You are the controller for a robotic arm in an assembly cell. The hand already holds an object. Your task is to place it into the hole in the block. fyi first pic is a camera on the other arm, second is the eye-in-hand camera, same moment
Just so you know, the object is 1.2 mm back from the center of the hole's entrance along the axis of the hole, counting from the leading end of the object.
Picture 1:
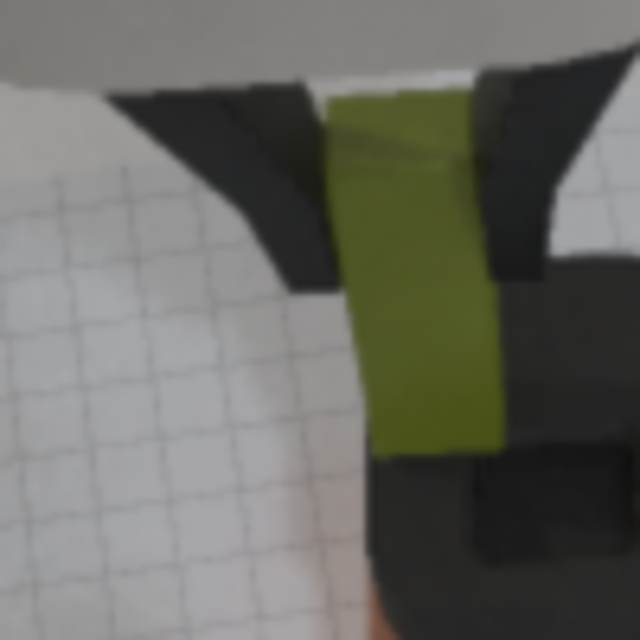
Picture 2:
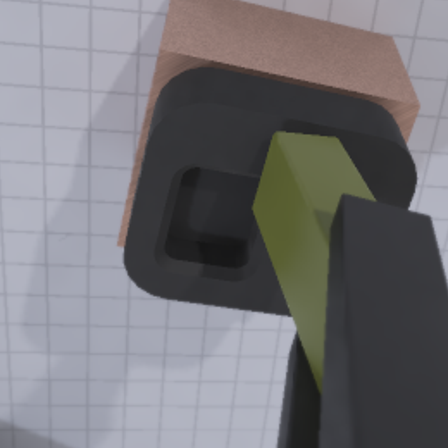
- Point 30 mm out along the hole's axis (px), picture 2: [215, 337]
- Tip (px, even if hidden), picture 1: [439, 418]
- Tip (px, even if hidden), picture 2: [294, 172]
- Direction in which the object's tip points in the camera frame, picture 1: [0.07, 0.51, 0.86]
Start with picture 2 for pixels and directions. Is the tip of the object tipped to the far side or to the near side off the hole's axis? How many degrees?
Near side, 3°
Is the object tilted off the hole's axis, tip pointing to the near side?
Yes
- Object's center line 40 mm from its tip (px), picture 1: [407, 192]
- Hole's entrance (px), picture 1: [556, 493]
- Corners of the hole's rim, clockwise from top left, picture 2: [184, 169], [273, 186], [246, 276], [160, 263]
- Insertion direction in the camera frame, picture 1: [0.07, 0.34, 0.94]
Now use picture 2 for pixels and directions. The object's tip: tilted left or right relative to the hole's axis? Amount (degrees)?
Left, 10°
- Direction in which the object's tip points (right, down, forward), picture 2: [-0.31, -0.44, 0.84]
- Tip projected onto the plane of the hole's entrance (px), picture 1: [439, 422]
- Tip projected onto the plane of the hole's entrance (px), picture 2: [293, 169]
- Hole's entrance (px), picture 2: [216, 225]
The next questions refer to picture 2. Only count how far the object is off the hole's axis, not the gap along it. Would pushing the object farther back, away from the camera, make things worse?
No
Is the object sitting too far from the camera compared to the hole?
No
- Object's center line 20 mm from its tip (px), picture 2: [326, 239]
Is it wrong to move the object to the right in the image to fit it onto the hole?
Yes
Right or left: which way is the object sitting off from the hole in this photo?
right
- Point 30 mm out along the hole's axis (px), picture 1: [546, 374]
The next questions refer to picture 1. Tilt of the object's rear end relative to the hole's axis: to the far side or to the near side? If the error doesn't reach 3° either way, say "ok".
Far side
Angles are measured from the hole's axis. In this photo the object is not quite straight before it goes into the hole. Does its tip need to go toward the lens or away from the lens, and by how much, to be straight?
Away from the lens, 11°
